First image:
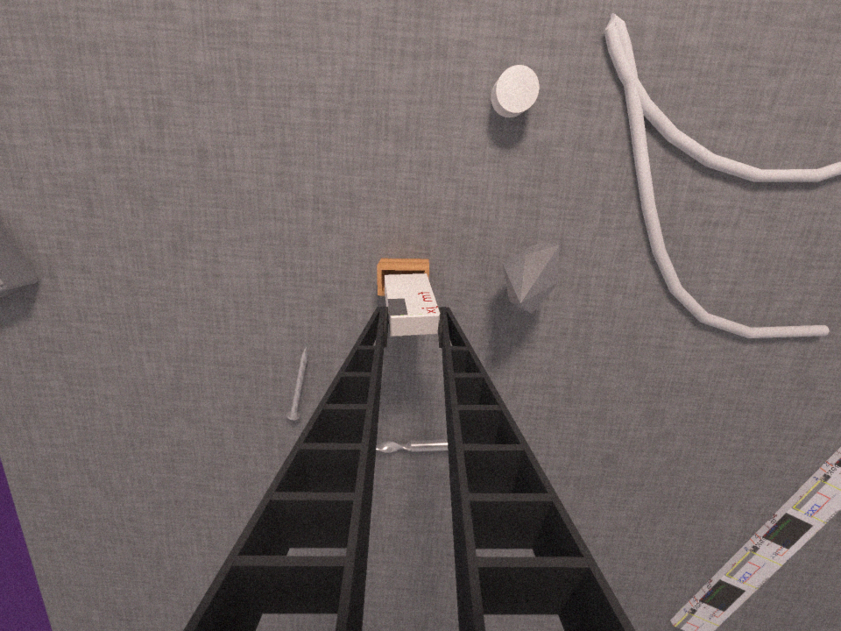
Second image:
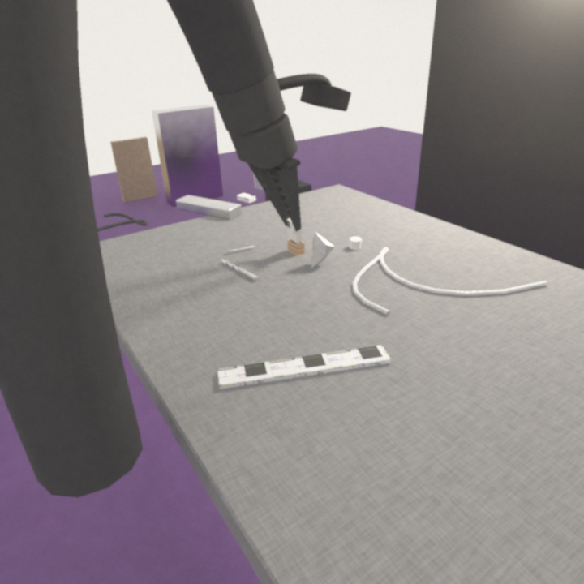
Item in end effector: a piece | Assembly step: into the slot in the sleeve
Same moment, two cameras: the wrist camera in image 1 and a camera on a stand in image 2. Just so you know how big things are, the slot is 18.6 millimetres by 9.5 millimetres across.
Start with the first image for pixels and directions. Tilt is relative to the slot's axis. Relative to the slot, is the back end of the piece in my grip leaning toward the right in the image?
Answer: Yes
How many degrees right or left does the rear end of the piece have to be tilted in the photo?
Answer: 8° left.
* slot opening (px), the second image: (295, 241)
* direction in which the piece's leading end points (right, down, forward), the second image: [0.13, 0.71, 0.70]
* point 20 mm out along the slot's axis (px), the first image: (400, 293)
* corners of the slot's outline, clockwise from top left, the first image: (381, 269), (424, 270), (424, 292), (381, 291)
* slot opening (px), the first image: (403, 281)
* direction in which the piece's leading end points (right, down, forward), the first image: [-0.13, -0.53, 0.84]
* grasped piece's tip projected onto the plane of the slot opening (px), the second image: (296, 241)
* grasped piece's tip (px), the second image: (296, 239)
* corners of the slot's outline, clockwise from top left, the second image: (289, 240), (294, 238), (302, 242), (297, 243)
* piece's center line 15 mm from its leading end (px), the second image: (294, 231)
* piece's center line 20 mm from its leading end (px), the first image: (410, 306)
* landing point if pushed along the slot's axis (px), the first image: (405, 281)
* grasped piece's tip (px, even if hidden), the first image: (405, 283)
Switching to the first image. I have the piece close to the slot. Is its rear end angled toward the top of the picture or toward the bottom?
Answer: Bottom
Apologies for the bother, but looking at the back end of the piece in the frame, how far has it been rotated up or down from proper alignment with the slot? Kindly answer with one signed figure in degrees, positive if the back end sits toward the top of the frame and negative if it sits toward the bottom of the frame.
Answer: -14°
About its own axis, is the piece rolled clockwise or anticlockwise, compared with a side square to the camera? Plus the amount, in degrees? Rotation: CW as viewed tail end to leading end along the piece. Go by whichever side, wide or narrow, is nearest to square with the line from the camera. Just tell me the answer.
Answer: 12° clockwise
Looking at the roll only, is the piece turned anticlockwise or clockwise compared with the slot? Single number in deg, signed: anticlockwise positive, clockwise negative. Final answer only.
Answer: 0
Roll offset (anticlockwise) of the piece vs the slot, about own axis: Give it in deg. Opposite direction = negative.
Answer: 0
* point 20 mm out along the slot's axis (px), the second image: (295, 227)
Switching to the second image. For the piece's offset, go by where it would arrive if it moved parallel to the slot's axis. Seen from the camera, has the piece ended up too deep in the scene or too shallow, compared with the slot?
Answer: Too shallow
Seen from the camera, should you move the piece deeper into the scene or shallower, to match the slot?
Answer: Deeper
